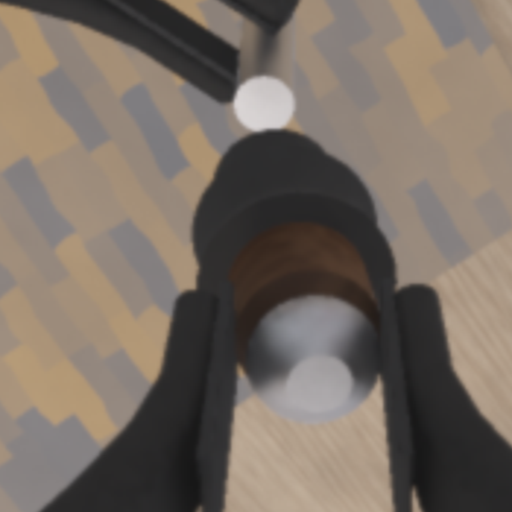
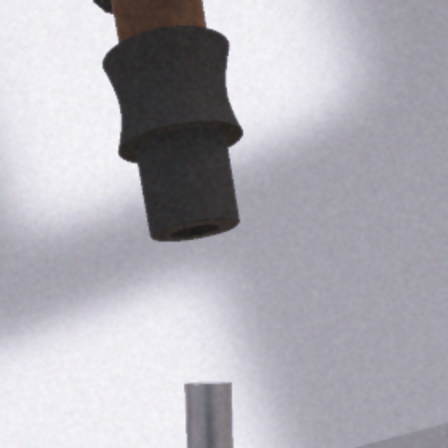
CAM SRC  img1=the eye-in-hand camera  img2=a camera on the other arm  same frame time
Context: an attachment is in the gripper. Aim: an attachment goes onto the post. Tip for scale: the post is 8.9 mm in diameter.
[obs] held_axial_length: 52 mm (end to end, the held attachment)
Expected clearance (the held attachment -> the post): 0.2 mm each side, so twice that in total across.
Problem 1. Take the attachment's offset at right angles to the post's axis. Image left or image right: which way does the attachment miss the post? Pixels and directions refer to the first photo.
Image right
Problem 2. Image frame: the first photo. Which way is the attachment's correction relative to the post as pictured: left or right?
Left
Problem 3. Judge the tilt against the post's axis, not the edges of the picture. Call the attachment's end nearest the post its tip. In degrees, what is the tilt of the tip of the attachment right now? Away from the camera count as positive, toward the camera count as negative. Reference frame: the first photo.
+6°
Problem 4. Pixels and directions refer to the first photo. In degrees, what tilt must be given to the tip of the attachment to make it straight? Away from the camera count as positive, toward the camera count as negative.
-6°
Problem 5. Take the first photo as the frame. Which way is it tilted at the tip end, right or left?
left
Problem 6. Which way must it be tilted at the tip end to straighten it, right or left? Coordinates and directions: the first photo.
right
